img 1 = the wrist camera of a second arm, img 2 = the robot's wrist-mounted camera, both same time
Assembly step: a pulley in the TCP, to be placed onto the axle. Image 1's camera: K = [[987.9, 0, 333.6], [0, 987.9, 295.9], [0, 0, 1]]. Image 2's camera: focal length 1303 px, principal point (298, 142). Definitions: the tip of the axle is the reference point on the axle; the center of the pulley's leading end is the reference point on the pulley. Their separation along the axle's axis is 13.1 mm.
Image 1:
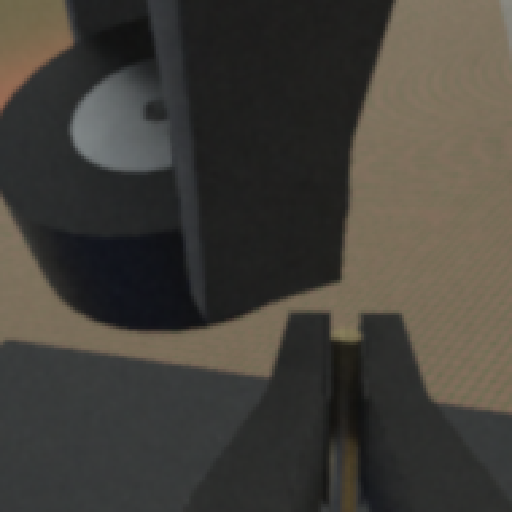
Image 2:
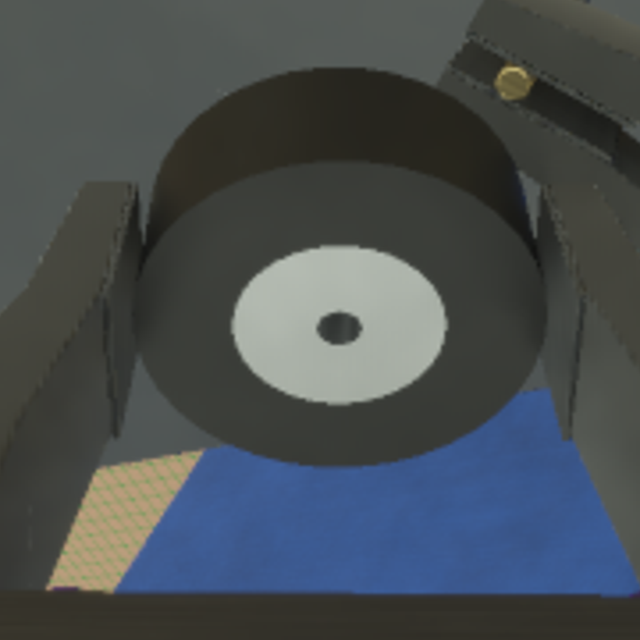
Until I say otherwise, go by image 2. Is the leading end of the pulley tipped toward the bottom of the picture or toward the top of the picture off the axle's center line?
Up
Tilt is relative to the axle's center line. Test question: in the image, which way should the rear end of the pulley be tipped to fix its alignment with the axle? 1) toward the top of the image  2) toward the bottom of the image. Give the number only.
1
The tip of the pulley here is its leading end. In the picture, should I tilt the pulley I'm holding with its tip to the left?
No
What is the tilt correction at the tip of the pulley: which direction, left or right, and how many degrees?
Right, 16°
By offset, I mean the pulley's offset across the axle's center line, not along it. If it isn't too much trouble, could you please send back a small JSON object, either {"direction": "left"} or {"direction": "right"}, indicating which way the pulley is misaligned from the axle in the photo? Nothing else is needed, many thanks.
{"direction": "left"}
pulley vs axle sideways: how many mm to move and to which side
17.3 mm, right
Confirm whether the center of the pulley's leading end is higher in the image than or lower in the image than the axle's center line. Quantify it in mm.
14.2 mm lower
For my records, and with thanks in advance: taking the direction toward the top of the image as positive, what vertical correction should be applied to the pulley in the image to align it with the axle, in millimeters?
+14.2 mm
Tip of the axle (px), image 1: (346, 333)
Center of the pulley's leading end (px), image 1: (195, 213)
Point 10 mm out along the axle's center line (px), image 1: (347, 264)
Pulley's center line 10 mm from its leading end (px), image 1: (175, 156)
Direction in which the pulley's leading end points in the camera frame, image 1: [0.14, 0.65, 0.75]
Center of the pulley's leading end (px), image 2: (337, 222)
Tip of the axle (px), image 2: (512, 84)
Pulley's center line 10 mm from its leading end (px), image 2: (338, 280)
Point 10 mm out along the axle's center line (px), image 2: (498, 106)
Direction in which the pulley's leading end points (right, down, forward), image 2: [0.01, -0.57, 0.82]
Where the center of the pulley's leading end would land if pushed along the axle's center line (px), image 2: (366, 186)
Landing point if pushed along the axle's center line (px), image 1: (199, 300)
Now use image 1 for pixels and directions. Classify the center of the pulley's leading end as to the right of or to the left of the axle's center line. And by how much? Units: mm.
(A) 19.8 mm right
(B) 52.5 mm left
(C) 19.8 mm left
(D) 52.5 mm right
C
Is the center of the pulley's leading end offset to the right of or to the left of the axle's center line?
Left
